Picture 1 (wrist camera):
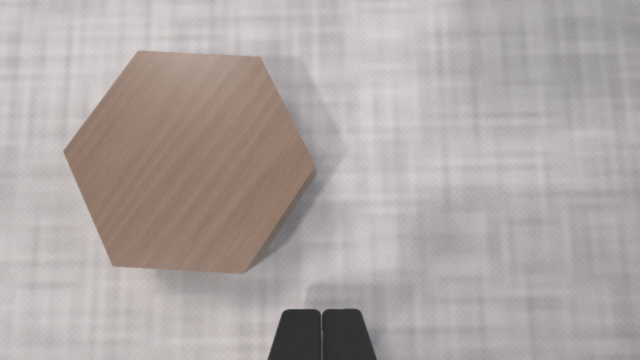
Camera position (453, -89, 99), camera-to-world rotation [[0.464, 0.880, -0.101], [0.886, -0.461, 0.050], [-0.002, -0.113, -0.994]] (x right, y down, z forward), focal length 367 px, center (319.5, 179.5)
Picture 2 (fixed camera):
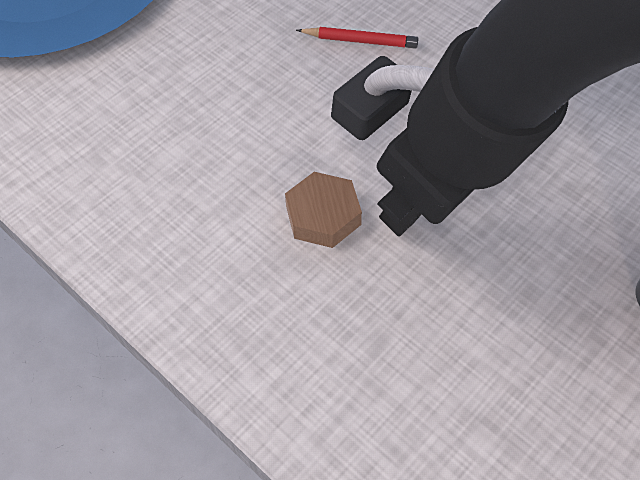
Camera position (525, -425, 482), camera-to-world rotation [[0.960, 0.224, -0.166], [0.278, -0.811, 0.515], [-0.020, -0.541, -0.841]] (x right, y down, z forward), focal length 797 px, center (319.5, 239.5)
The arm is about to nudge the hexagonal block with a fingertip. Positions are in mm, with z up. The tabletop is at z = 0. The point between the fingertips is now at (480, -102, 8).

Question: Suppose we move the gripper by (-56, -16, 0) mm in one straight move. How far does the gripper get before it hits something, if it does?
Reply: About 13 mm
